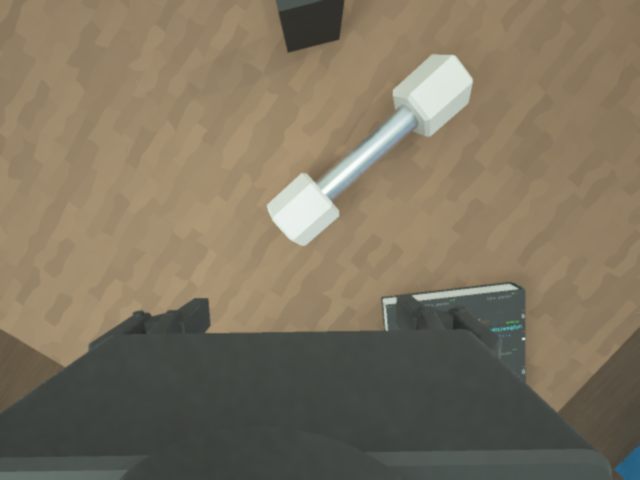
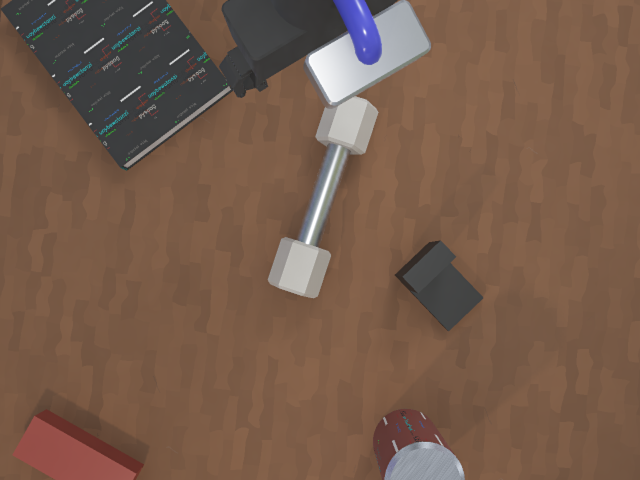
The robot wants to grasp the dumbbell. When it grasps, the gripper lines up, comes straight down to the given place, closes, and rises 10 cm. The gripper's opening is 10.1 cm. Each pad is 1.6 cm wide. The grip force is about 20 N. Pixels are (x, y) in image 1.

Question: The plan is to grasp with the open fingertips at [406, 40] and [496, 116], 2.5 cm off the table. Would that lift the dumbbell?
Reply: No.
